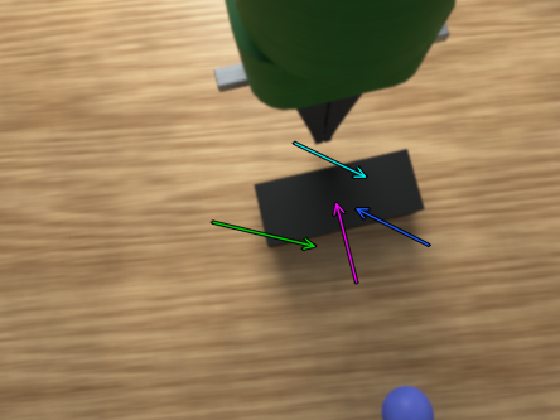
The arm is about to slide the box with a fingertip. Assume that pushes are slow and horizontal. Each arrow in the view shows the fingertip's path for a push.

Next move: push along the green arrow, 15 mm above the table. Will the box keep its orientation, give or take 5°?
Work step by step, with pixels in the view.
The push goes from (212, 222) to (314, 246).
In the view, it goes mostly right.
The center of mass is at (337, 199).
The push's line passes below the center of mass.
Pushing right, below the center of mass, turns it counterclockwise.
Answer: No.
